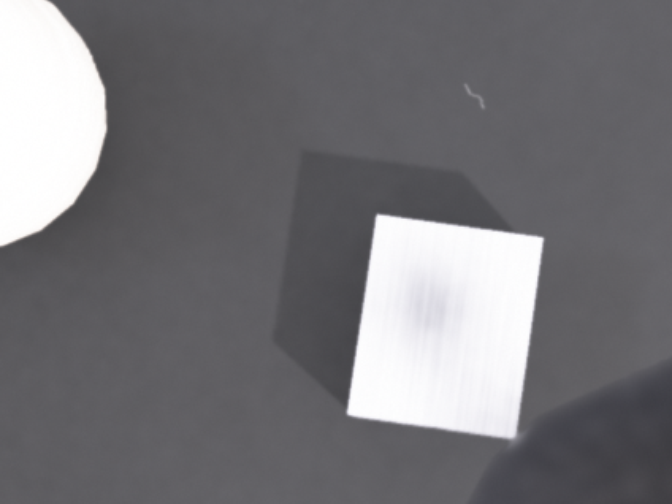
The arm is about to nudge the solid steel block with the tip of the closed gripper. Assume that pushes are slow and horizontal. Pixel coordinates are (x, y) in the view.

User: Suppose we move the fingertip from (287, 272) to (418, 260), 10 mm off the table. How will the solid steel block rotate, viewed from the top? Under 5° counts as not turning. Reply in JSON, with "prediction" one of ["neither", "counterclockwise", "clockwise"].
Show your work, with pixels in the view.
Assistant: In the view, it goes mostly right.
The center of mass is at (446, 330).
The push's line passes above the center of mass.
Pushing right, above the center of mass, turns it clockwise.
Answer: {"prediction": "clockwise"}
